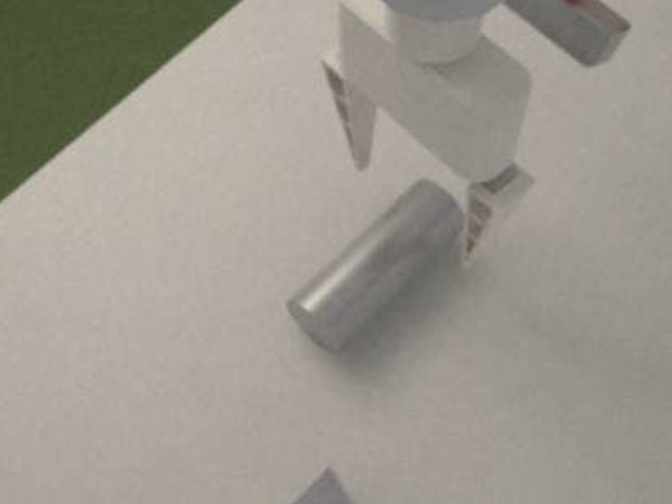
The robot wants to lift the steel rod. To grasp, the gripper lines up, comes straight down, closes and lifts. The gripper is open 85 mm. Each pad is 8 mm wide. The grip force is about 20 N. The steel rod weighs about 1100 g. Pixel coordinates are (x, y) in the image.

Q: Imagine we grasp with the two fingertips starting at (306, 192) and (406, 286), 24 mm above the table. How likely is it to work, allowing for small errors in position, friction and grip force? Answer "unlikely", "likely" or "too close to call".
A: too close to call
